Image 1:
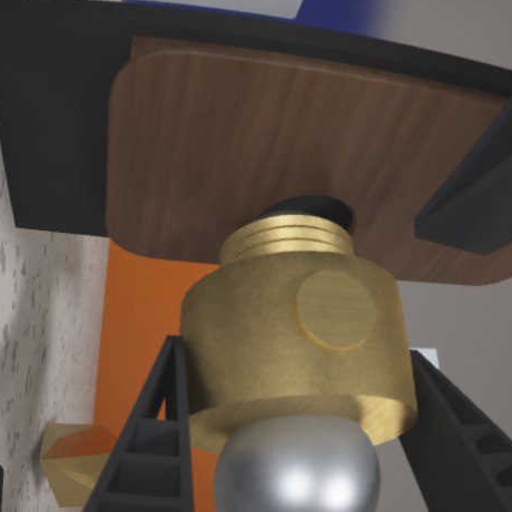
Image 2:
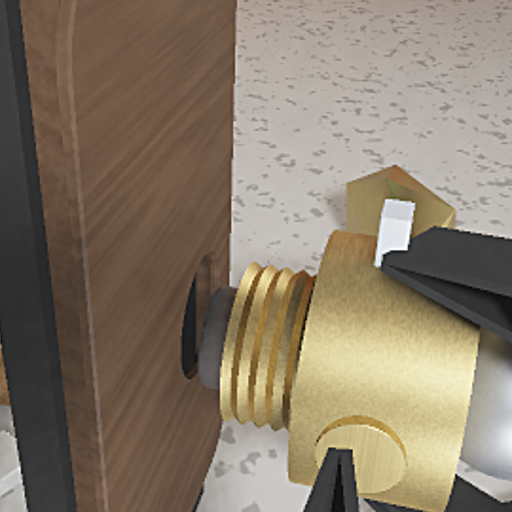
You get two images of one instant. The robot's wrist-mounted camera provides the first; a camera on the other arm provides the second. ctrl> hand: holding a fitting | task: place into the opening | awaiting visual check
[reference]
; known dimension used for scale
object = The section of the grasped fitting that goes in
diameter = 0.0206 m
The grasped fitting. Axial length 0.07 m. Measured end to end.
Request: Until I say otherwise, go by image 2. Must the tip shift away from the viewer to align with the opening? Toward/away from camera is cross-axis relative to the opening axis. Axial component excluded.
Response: no

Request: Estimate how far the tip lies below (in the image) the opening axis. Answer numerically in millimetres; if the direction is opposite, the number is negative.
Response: 3.6

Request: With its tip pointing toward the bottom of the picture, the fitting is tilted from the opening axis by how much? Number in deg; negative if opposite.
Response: 0

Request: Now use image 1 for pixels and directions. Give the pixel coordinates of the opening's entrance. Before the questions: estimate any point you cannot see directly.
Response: [306, 227]

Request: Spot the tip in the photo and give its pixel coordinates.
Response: [285, 234]

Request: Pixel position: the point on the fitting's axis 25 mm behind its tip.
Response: [291, 327]

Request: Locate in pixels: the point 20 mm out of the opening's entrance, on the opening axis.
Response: [313, 299]

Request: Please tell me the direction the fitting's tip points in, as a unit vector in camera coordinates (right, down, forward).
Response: [0.08, -0.80, 0.60]

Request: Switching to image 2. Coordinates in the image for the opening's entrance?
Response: [201, 314]

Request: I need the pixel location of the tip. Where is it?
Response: [212, 335]

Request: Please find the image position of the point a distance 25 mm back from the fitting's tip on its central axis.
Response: [336, 358]

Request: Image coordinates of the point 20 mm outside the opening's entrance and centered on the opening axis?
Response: [301, 332]

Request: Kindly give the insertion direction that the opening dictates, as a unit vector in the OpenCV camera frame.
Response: [-0.97, -0.16, 0.18]

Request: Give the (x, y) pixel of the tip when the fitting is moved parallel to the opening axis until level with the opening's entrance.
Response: [203, 333]

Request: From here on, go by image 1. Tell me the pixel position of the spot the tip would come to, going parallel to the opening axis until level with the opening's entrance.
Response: [284, 227]
